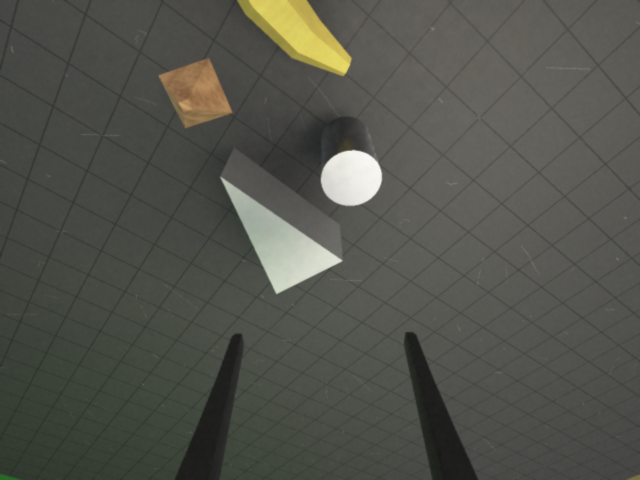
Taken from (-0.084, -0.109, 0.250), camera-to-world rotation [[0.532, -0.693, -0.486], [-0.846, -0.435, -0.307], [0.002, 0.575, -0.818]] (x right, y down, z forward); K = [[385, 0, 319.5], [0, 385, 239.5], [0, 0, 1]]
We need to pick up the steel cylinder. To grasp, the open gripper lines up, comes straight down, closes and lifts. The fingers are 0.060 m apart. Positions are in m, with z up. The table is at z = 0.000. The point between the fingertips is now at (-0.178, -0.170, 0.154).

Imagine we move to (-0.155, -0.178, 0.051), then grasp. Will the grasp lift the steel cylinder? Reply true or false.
true
